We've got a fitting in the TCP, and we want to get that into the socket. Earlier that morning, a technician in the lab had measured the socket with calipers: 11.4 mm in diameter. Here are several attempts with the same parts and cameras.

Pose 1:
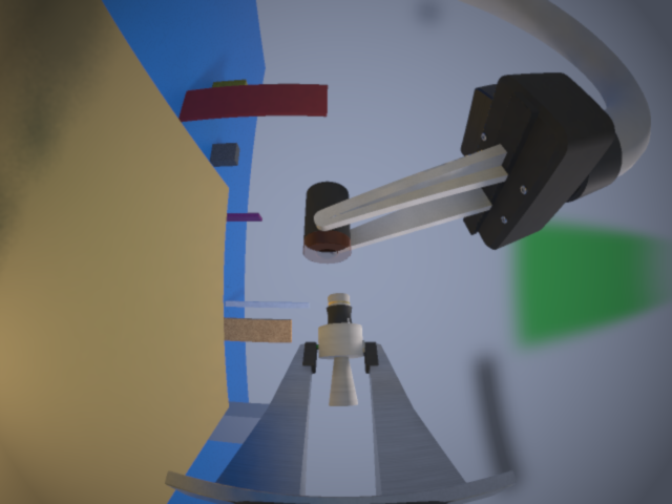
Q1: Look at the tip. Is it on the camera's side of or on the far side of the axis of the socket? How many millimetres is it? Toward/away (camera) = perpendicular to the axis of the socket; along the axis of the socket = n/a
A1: far side, 2 mm
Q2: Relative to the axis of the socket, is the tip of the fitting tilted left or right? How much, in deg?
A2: left, 2 degrees
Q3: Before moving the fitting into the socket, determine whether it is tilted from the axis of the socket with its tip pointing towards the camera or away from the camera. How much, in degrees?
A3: 0 degrees
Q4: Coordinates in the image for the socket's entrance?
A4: [327, 254]

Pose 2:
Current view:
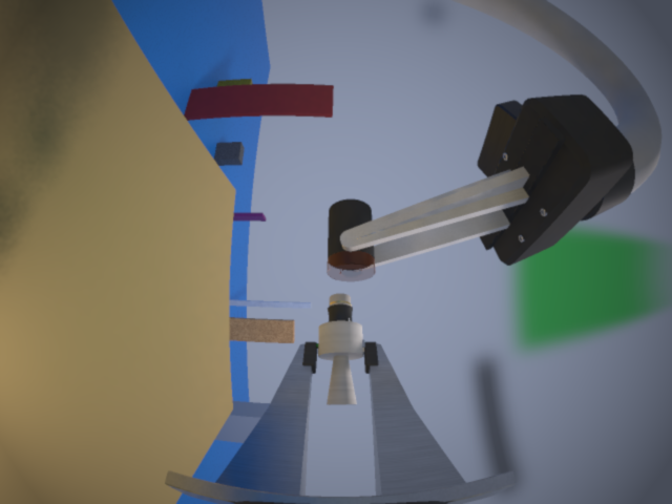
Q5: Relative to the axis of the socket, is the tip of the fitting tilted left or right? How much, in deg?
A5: left, 1 degree
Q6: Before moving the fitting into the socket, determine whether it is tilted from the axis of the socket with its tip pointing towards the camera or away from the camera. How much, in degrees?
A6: away, 6 degrees
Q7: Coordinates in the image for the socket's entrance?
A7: [351, 273]

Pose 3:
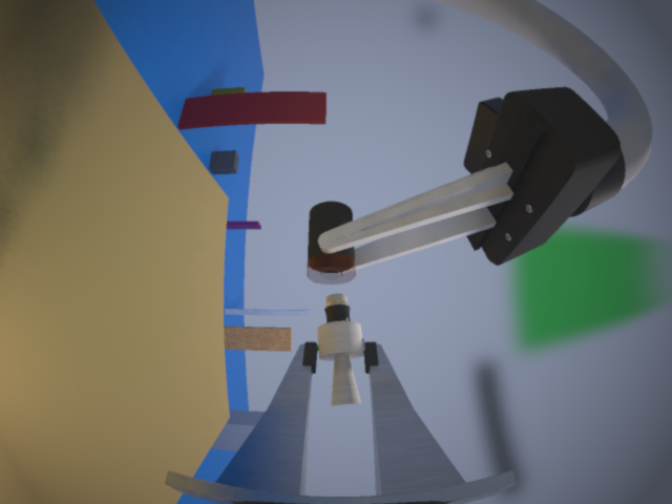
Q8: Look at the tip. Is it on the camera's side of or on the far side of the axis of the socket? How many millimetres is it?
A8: far side, 1 mm
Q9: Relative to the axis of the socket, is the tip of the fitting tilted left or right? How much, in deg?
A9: left, 4 degrees
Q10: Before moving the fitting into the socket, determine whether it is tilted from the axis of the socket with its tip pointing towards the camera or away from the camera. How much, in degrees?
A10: away, 4 degrees
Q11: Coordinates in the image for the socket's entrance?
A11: [331, 276]
